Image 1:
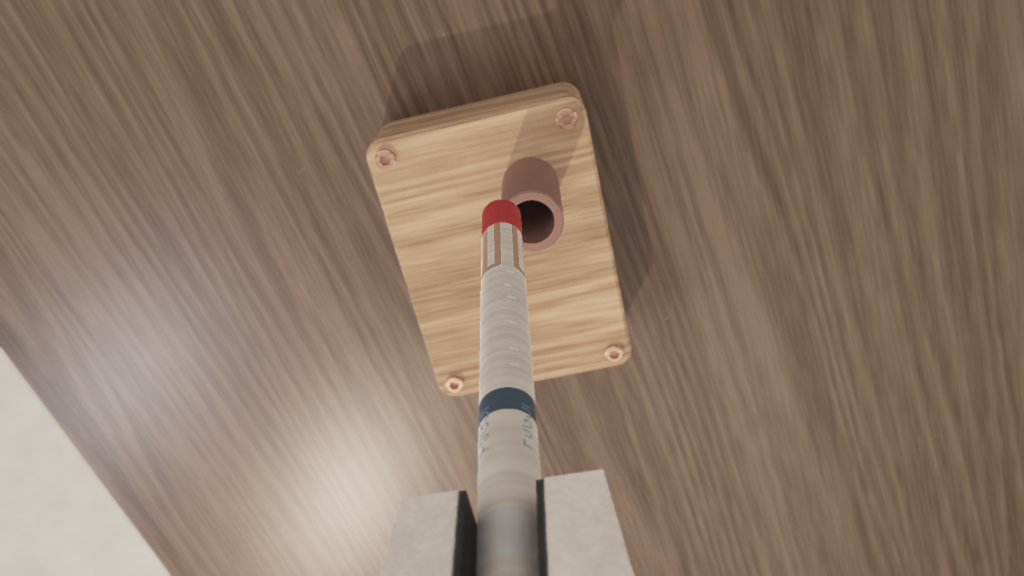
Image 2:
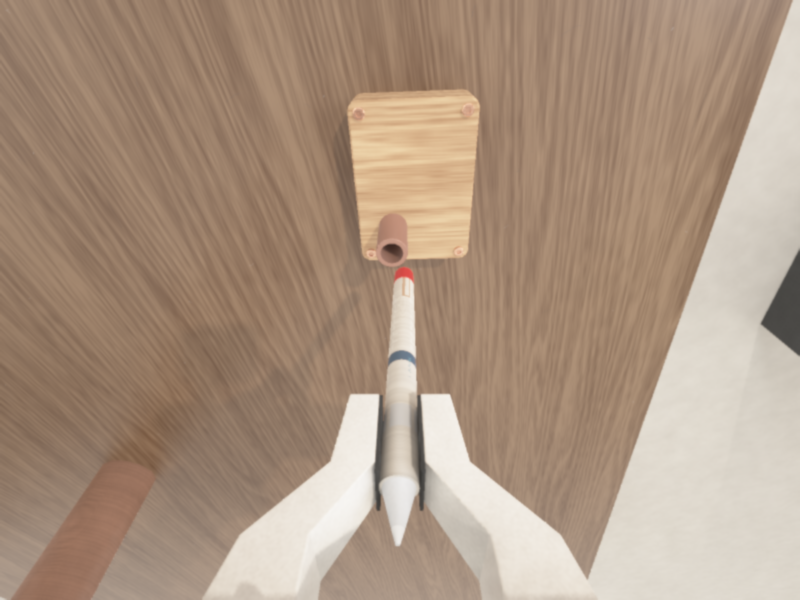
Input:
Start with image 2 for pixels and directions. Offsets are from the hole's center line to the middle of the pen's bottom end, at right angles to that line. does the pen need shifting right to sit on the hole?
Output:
no
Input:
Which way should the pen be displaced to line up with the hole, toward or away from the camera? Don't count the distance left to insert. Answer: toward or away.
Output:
toward
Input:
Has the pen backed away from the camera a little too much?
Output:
Yes
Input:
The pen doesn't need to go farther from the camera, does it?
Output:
No, it doesn't.
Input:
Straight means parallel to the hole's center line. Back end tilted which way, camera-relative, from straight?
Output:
Toward the camera.
